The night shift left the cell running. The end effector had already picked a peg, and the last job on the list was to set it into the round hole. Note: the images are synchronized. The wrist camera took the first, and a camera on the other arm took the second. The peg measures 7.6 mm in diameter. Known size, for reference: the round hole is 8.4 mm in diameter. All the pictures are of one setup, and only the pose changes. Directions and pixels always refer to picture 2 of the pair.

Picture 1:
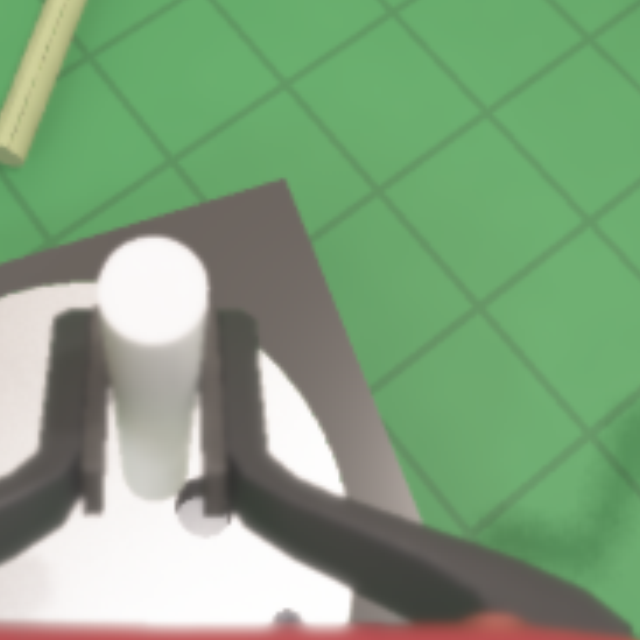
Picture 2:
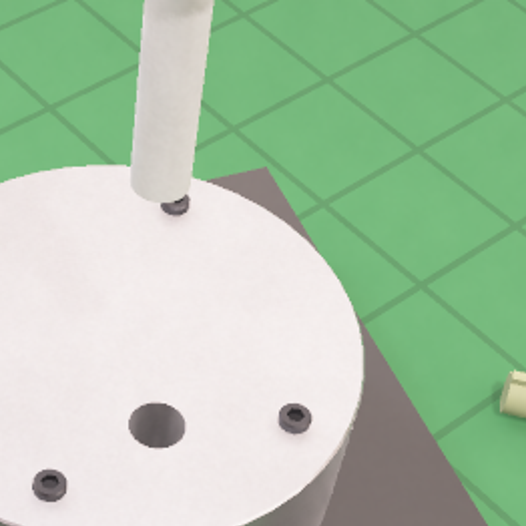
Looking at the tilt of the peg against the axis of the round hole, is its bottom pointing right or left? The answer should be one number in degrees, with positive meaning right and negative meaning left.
0
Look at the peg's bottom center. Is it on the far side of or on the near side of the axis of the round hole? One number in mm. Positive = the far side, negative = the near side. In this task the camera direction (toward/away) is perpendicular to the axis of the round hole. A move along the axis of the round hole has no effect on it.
6.6
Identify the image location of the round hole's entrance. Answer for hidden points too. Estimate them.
[157, 425]

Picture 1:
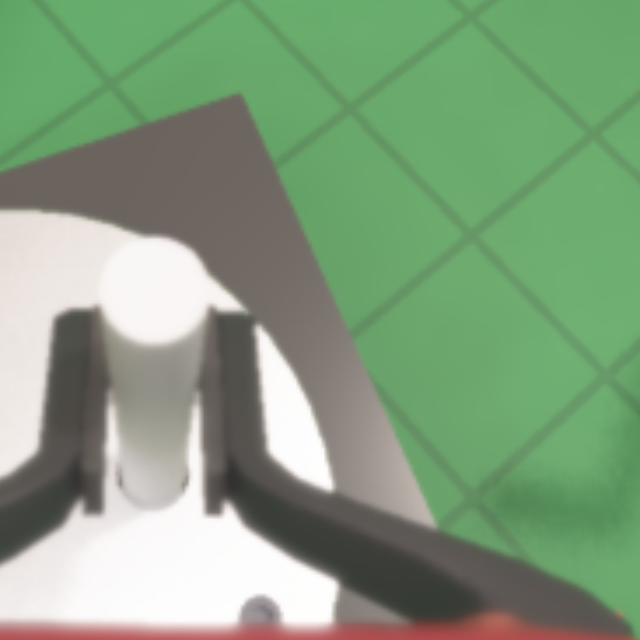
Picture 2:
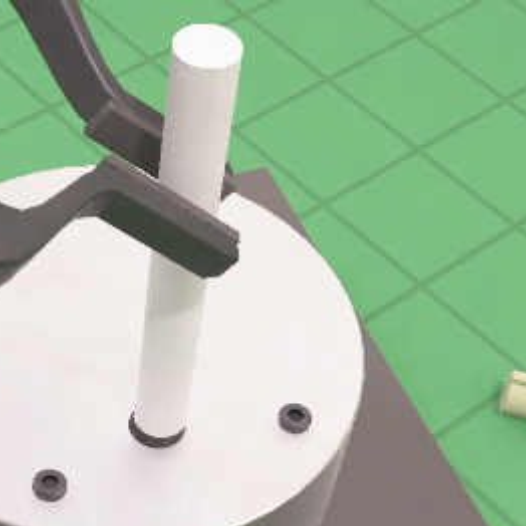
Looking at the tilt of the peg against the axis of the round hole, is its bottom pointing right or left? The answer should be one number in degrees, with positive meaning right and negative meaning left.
0
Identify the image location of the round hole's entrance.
[157, 425]

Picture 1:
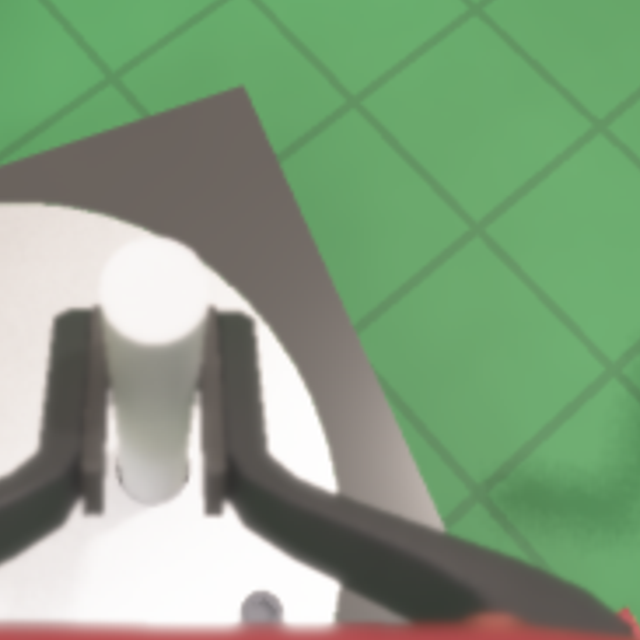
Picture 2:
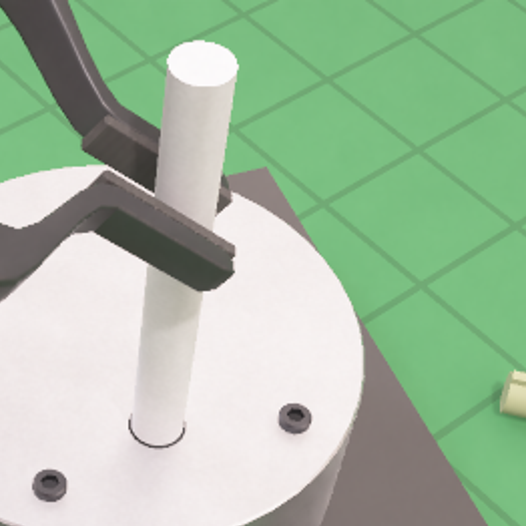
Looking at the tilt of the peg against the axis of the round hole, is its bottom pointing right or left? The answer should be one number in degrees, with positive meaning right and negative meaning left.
0
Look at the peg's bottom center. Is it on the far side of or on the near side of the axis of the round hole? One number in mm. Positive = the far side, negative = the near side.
0.0
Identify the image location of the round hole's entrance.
[157, 425]
